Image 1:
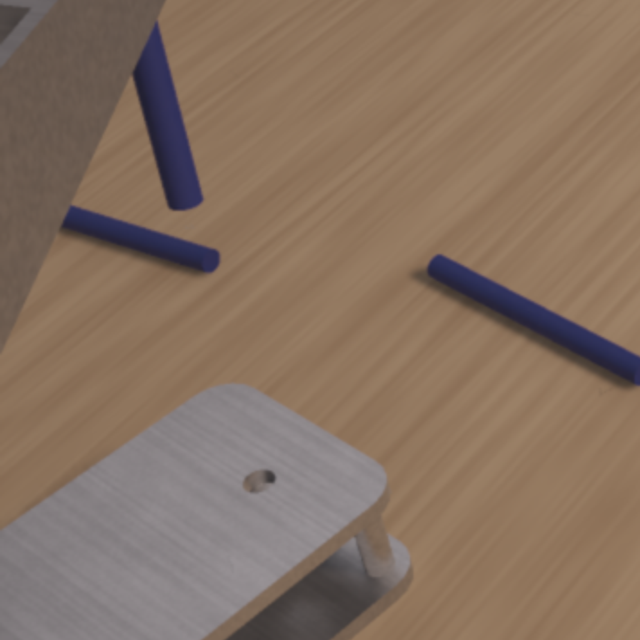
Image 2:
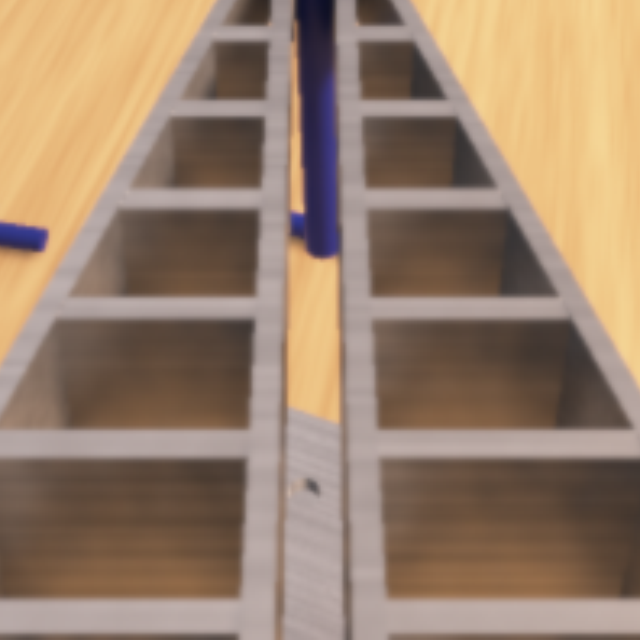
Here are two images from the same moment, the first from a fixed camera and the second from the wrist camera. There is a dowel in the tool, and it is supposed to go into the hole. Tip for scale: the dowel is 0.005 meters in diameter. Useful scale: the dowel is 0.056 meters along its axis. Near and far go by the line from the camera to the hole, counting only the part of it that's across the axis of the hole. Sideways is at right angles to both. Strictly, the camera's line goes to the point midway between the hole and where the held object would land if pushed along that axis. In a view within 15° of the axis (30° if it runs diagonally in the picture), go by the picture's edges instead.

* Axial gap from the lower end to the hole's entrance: 54.6 mm
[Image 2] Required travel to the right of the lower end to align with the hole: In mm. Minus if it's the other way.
-2.7
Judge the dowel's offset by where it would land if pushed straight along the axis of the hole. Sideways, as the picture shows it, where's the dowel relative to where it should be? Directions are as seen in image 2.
Too far right
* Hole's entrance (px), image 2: [304, 493]
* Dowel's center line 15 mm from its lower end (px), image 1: [160, 107]
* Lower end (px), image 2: [322, 247]
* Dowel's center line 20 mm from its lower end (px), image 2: [318, 128]
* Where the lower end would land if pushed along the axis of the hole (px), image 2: [321, 484]
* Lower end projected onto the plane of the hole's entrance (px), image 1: [278, 477]
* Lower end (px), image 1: [185, 202]
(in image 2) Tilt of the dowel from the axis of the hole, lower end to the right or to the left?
Right
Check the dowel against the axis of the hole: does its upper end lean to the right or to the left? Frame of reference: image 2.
Left
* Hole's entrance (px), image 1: [259, 481]
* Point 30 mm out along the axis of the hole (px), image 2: [303, 370]
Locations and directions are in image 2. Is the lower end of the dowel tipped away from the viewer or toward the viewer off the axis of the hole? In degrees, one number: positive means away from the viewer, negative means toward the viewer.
-7
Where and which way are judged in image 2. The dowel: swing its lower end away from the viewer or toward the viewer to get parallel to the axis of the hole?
Away
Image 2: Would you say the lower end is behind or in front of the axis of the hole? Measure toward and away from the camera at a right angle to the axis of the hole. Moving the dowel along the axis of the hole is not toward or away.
Behind
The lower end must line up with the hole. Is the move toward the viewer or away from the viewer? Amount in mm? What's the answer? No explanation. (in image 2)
1.4 mm toward
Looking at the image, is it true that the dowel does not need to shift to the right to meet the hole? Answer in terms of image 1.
Yes
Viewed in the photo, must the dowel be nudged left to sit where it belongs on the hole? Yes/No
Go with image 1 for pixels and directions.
Yes
